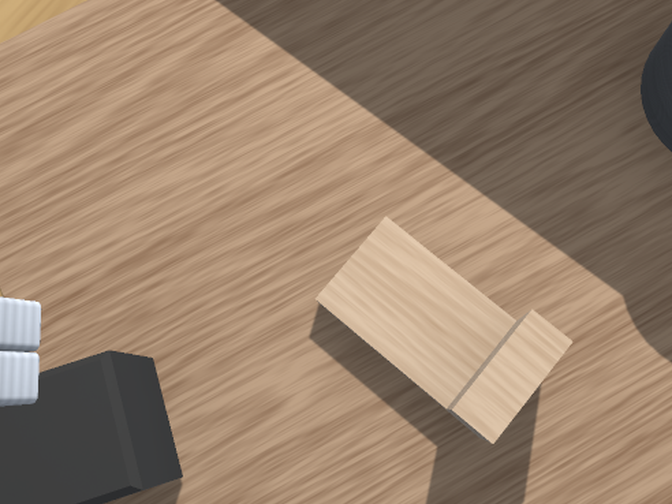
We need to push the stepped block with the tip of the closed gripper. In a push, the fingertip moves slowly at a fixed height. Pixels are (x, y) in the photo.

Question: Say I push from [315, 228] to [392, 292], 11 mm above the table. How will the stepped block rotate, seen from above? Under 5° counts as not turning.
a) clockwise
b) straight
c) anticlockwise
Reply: b
